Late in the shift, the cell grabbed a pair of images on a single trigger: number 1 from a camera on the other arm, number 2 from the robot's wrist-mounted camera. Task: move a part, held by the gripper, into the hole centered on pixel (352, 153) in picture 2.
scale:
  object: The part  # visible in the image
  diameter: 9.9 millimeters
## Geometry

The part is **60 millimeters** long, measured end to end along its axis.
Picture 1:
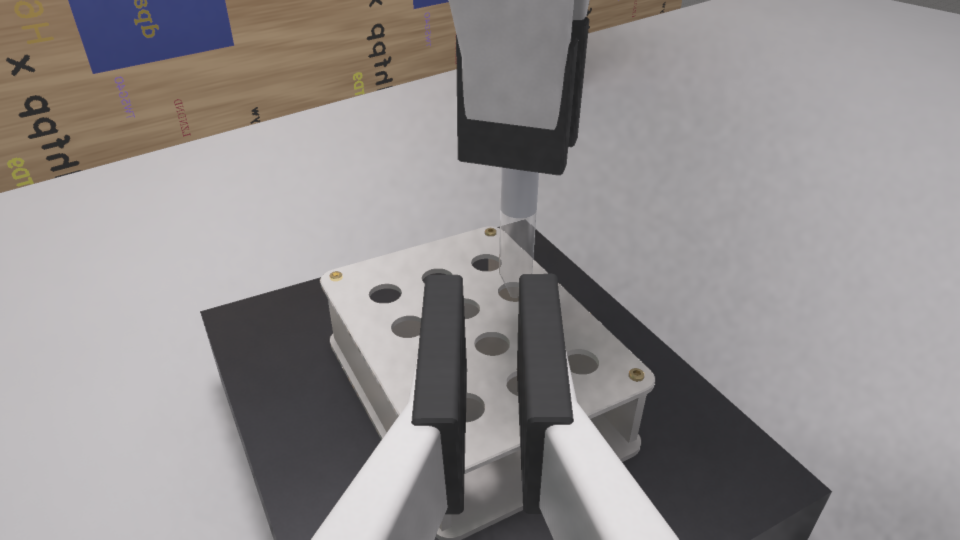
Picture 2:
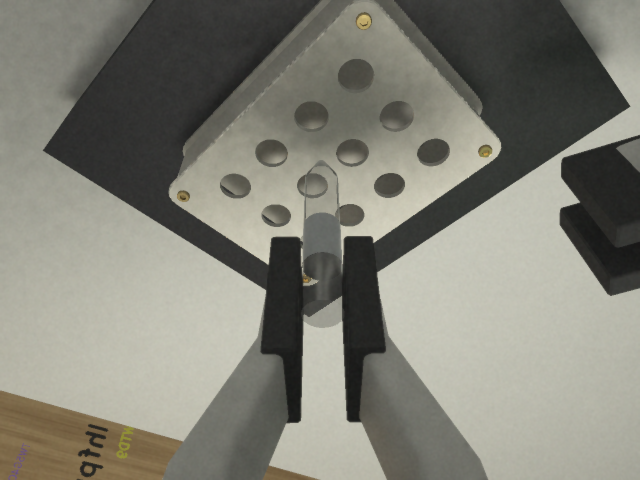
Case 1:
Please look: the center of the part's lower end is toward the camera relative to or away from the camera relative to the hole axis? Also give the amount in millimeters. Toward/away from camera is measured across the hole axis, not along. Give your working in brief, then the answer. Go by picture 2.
Picture 2: tip at [321, 163], hole at [352, 153]
Picture 1: tip at [514, 295], hole at [492, 343]
Let g be the gap along the axis, d the offset away from picture 2's camera, and s the offset to the right in picture 2
s ≈ -10.1 mm
In picture 2 it looks 2.1 mm out along the axis: 0.55 g + 0.84 d + 0.04 s = 2.1
In picture 1 it looks 14.5 mm out along the axis: 0.75 g + 0.13 d - 0.65 s = 14.5
Solving: g = 11.4 mm, d = -4.5 mm
Answer: Toward, 4.5 mm
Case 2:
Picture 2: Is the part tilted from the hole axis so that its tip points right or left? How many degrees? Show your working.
Tip at [321, 163]
50 mm back along its center line: [322, 281]
If it were straight, that would be at [322, 281]
The difference has a component of 0.0 px left
At about 4.16 px/mm, that's 0.0 / 4.16 = 0.0 mm
Its tail end leans asin(0.0 / 50) = 0° that way
Answer: 0°
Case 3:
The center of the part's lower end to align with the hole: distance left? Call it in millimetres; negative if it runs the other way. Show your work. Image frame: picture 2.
Tip at [321, 163], hole at [352, 153]
Gap along the axis ≈ 11.4 mm
Pushed straight in, it lands at [321, 143]
Its miss has a component of 30.9 px left
Scale that way ≈ 3.05 px/mm
Offset = 30.9 / 3.05 = 10.1 mm
Answer: -10.1
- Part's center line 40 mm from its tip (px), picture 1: [520, 176]
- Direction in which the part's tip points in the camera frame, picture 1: [-0.02, 0.81, 0.59]
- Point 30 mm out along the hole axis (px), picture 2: [357, 210]
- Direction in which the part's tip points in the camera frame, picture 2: [0.00, -0.67, 0.74]
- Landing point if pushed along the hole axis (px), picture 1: [513, 324]
